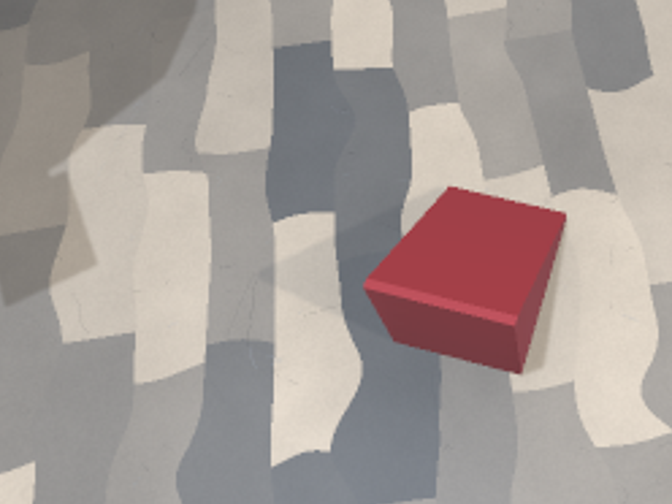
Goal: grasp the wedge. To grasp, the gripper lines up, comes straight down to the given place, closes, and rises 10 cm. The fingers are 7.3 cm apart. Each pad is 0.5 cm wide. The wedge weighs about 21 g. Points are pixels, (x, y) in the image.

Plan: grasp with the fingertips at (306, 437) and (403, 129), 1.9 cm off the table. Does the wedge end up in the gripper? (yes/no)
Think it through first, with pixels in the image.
Way in: clear.
Between the pads: nothing. They close 0.4 cm to the side of it.
Answer: no
